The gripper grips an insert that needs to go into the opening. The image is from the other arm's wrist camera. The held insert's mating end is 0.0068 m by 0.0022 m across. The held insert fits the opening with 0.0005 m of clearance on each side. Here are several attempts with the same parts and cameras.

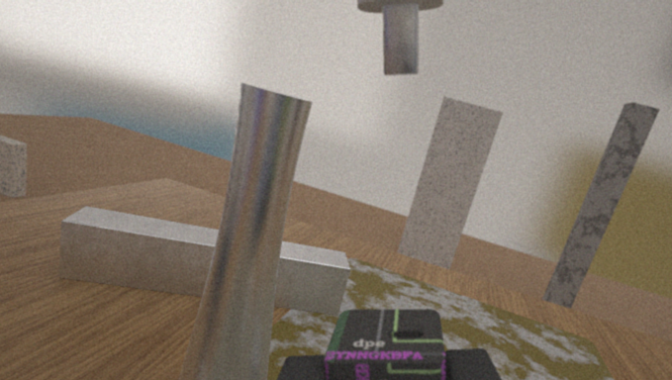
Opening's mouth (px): (406, 333)
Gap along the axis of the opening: 53.9 mm

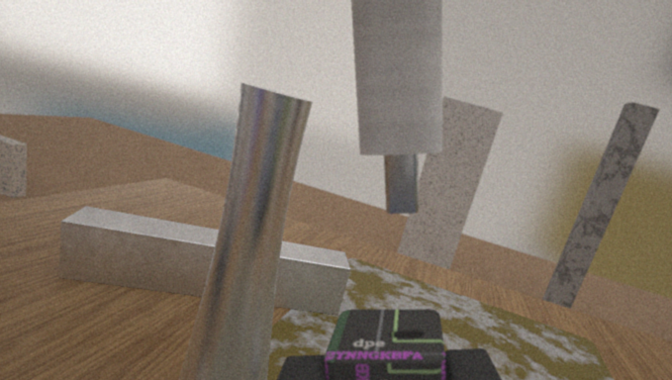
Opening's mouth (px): (406, 333)
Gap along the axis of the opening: 27.5 mm

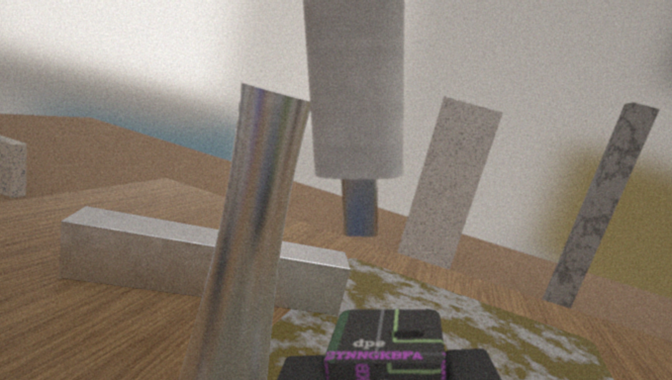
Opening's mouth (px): (406, 333)
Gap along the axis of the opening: 24.6 mm

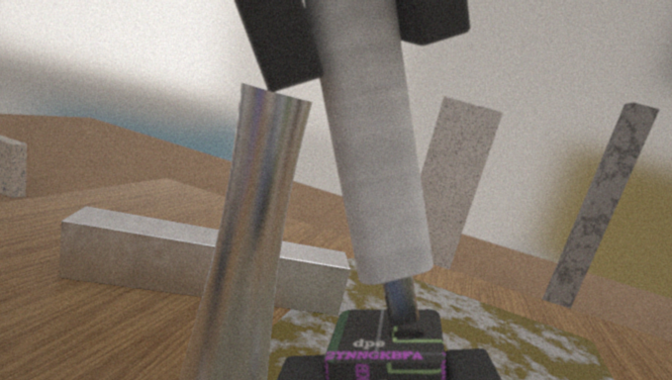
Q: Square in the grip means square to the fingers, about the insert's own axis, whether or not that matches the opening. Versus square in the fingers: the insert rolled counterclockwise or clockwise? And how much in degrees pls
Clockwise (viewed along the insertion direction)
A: Counterclockwise, 2°
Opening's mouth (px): (406, 333)
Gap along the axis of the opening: 2.8 mm

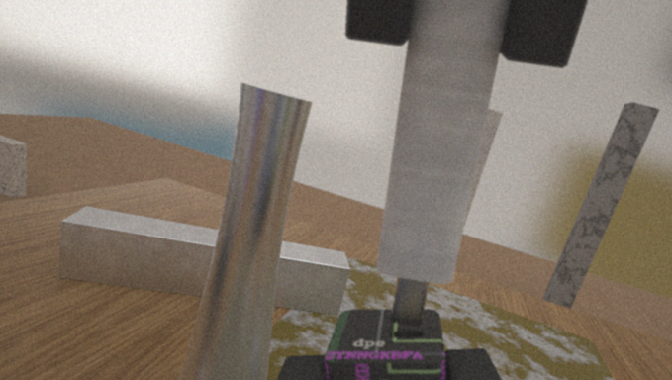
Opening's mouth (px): (406, 333)
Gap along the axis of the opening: 3.5 mm

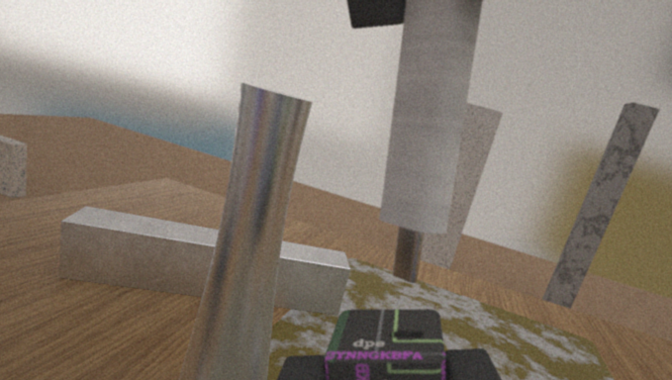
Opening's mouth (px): (406, 333)
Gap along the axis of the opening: 12.0 mm

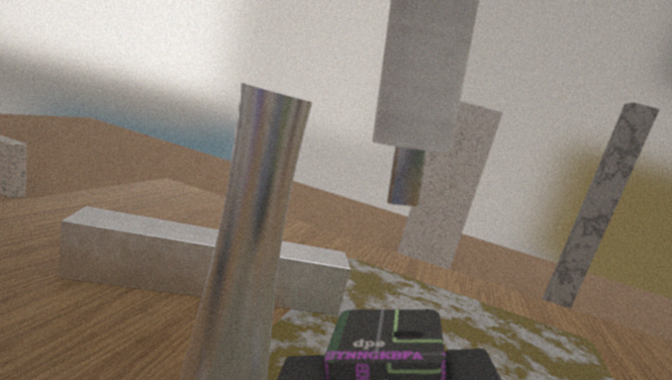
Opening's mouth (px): (406, 333)
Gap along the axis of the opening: 28.5 mm

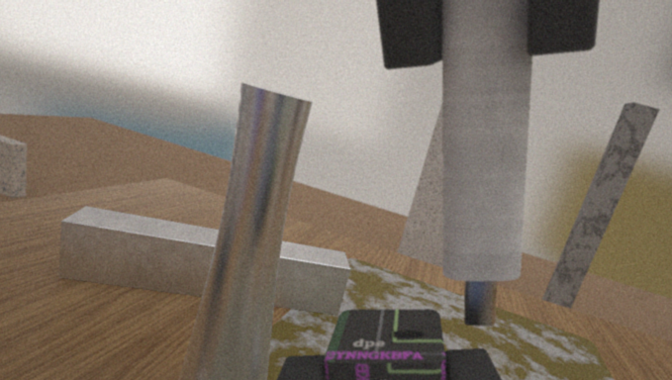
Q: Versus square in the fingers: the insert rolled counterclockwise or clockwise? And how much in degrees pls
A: Counterclockwise, 19°
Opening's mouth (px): (406, 333)
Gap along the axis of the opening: 1.7 mm
